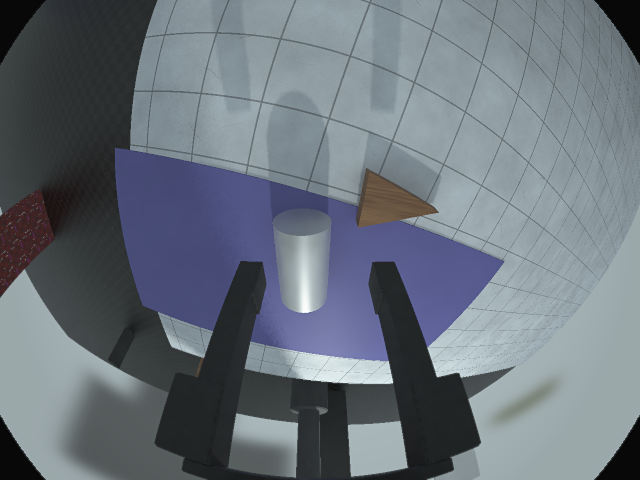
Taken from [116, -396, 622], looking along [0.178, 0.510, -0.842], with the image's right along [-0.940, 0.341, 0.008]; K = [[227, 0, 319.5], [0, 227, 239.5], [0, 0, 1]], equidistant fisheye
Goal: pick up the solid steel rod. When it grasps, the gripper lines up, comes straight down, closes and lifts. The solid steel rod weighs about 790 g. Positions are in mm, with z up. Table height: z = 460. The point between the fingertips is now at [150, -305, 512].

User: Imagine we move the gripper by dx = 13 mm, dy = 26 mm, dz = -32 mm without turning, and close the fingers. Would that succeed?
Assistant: Yes.
